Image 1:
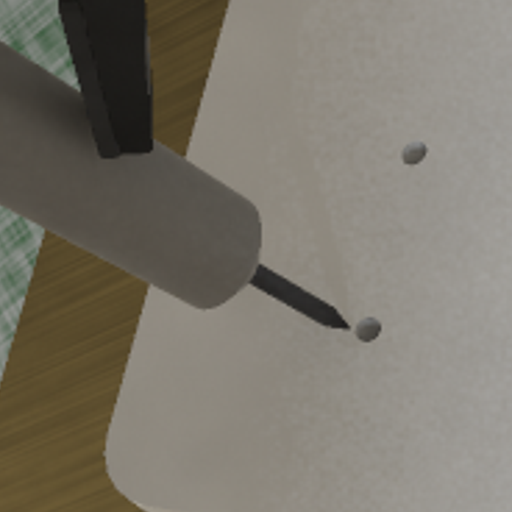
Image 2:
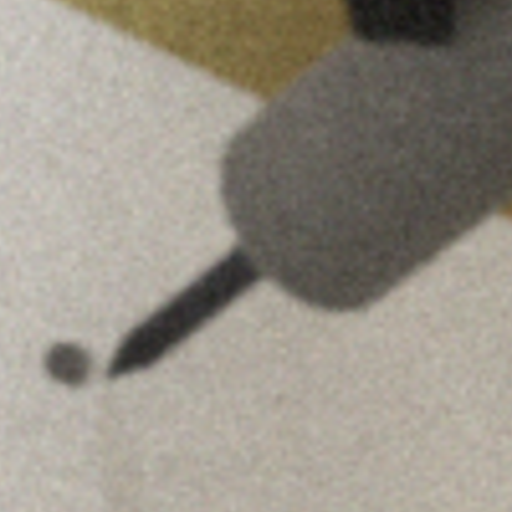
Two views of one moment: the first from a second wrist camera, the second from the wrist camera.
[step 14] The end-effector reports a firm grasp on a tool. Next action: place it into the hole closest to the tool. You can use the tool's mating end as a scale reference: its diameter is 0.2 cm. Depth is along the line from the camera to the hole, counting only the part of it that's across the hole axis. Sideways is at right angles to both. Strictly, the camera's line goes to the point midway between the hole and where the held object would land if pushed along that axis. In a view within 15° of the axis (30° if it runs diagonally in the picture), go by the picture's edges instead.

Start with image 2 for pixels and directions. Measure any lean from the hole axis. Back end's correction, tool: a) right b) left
b
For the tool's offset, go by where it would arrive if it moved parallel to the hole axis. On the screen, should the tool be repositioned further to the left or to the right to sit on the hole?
It should be repositioned further to the left.
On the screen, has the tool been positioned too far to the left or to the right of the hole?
It has been positioned too far to the right.
